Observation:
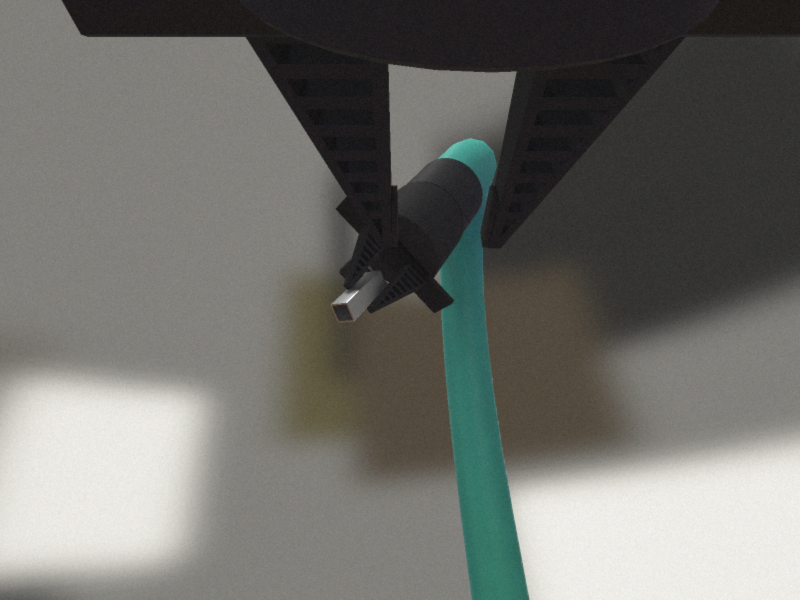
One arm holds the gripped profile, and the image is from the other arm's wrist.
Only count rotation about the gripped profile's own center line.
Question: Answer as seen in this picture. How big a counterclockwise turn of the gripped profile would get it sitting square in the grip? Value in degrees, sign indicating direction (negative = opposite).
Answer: +25
